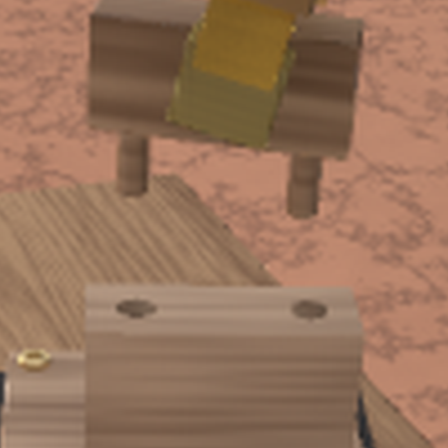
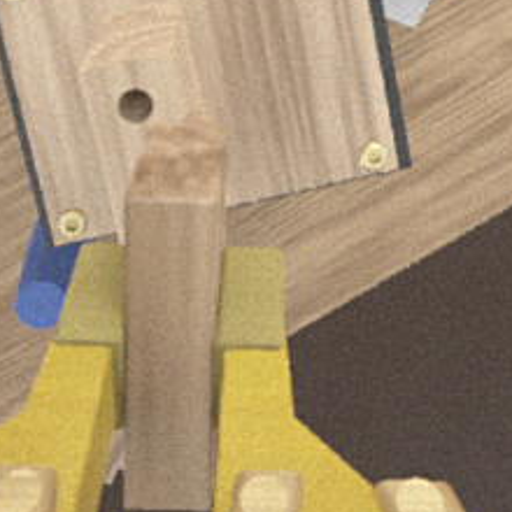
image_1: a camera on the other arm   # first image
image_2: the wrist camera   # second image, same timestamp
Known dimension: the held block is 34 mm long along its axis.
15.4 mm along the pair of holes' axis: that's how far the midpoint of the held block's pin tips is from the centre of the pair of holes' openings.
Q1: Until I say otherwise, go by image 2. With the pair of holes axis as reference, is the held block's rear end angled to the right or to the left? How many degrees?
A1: Left, 4°
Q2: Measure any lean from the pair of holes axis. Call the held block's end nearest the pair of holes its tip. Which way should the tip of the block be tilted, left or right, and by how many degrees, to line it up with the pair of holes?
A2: Left, 4 degrees
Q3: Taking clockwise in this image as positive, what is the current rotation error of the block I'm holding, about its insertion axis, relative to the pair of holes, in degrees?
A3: +13°
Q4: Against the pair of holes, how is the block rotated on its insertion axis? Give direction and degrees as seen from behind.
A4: Clockwise 13°
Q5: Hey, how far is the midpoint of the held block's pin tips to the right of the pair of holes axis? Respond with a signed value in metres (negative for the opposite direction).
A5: 0.008
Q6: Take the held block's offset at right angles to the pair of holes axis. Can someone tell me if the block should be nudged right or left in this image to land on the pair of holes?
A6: It should be nudged left.
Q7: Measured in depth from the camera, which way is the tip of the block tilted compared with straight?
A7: Toward the camera
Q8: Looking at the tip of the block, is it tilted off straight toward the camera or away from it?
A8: Toward
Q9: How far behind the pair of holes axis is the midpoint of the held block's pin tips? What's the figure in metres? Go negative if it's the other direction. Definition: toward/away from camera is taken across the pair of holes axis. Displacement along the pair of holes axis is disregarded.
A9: -0.004
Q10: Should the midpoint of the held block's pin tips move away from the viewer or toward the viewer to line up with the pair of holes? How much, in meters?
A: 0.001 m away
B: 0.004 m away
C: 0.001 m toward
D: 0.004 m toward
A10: B
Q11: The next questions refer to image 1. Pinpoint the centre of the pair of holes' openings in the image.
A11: (222, 309)
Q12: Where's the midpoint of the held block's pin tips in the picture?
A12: (216, 202)
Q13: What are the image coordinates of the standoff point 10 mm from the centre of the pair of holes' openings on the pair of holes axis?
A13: (225, 255)
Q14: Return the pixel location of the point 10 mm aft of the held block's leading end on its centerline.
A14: (219, 149)
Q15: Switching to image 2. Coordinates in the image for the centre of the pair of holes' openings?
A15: (152, 179)
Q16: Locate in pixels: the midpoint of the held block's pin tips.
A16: (196, 207)
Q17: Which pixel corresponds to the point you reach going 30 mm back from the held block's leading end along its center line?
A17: (173, 338)
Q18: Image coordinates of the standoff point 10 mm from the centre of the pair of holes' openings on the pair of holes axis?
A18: (147, 208)
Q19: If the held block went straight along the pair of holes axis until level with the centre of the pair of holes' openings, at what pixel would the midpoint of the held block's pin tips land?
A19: (198, 162)
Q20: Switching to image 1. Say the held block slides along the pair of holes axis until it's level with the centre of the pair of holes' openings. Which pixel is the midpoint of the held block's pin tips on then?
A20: (212, 284)
